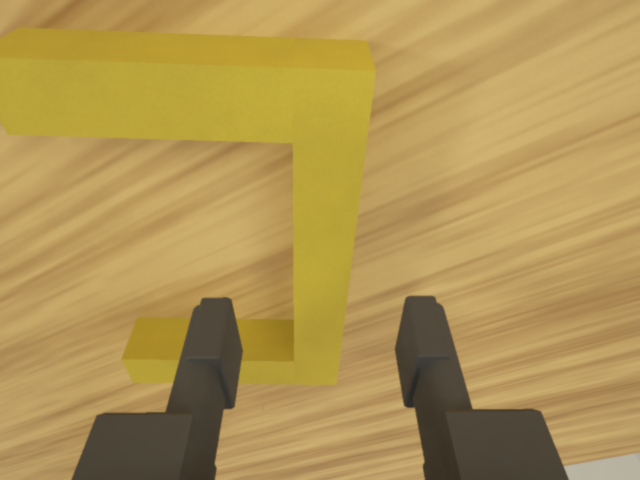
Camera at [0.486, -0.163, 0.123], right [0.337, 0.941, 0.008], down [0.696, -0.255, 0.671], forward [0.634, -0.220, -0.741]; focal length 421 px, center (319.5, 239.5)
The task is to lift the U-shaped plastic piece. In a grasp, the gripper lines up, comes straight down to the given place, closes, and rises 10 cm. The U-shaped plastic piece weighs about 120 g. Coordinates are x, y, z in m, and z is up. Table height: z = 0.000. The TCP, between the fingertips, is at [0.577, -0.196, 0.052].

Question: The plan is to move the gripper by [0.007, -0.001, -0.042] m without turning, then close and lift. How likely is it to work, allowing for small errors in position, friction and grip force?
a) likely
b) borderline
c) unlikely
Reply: a

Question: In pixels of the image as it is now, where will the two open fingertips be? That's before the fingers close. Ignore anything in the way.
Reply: [260, 241] and [384, 241]

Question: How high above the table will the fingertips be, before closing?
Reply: 0.010 m

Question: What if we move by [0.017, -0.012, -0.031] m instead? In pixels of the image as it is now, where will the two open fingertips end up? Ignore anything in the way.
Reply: [240, 289] and [363, 288]

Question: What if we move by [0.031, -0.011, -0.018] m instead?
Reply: [256, 338] and [380, 337]
